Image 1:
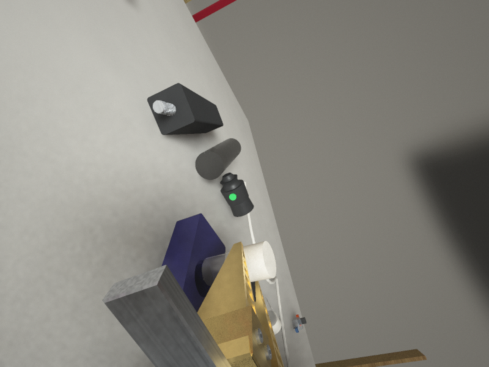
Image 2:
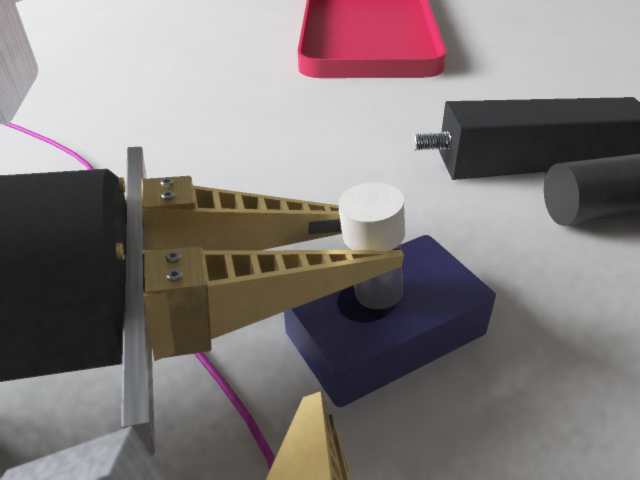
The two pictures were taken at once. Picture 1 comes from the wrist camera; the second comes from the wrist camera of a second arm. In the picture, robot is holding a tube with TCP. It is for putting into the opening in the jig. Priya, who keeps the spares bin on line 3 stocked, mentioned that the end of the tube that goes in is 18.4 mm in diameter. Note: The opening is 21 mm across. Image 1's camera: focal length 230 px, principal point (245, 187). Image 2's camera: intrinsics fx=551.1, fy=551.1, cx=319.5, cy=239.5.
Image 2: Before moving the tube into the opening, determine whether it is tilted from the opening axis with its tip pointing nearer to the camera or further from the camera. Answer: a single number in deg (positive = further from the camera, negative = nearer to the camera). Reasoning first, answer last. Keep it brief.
If it were straight, the tube would be seen about 45° from end-on
It's seen about 44° from end-on
Its tail end leans 45 - 44 = 1° nearer to the camera, so its tip points further from the camera
So: 1

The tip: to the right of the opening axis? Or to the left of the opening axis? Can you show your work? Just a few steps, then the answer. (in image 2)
Tip at (379, 293), opening at (363, 298)
Gap along the axis ≈ 1.3 mm
Pushed straight in, it lands at (379, 295)
Its miss has a component of 15.0 px to the right
Scale that way ≈ 2.59 px/mm
Offset = 15.0 / 2.59 = 5.8 mm
So: right

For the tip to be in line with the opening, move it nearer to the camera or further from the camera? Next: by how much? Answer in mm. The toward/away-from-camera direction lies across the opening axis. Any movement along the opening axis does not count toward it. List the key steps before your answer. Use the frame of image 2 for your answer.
Image 2: tip at (379, 293), opening at (363, 298)
Image 1: tip at (208, 271), opening at (204, 279)
Let g be the gap along the axis, d the offset away from image 2's camera, and s the offset to the right in image 2
s ≈ 5.8 mm
In image 2 it looks 2.5 mm out along the axis: 0.7 g + 0.72 d - 0.01 s = 2.5
In image 1 it looks 3.5 mm out along the axis: 0.88 g - 0.14 d + 0.45 s = 3.5
Solving: g = 1.4 mm, d = 2.2 mm
So: nearer, 2.2 mm
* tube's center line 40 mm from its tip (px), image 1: (262, 260)
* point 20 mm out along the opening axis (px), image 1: (232, 271)
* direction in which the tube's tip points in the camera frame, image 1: [-0.90, 0.30, 0.33]
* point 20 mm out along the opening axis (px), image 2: (365, 260)
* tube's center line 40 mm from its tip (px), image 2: (371, 211)
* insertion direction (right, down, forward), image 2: [0.02, 0.77, 0.64]
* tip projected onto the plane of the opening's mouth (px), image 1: (206, 272)
